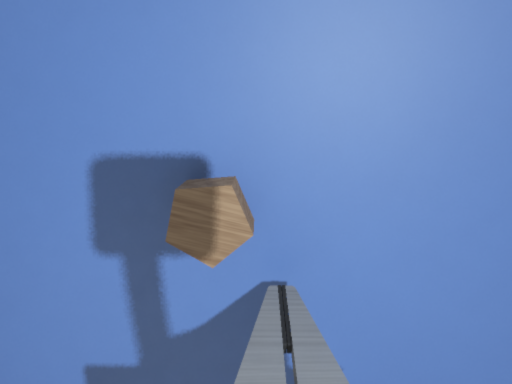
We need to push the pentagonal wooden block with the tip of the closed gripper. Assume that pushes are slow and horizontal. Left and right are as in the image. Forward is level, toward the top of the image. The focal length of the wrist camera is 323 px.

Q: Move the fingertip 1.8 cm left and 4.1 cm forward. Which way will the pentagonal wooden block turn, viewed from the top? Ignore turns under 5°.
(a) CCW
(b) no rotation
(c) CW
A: a

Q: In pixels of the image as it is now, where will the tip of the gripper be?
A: [238, 195]

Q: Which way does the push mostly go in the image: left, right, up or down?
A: up

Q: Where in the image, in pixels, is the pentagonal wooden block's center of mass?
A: [211, 216]

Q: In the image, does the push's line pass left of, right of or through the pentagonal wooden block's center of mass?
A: Right of it

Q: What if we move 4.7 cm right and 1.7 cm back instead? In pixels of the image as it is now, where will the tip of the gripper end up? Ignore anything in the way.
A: [387, 324]

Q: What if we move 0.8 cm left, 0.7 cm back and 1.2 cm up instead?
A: [263, 319]
